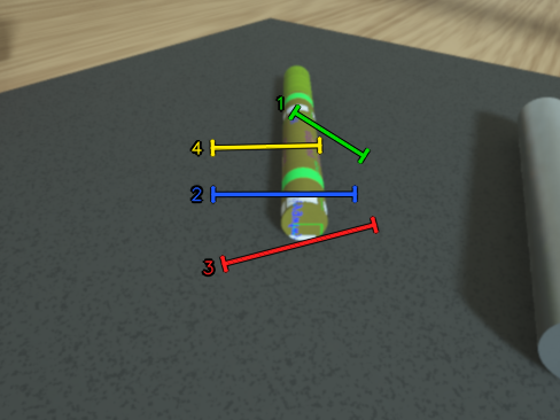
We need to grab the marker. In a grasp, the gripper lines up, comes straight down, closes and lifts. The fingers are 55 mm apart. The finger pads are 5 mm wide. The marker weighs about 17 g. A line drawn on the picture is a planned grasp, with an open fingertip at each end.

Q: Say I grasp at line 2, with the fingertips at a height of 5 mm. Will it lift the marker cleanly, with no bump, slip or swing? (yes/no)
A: yes
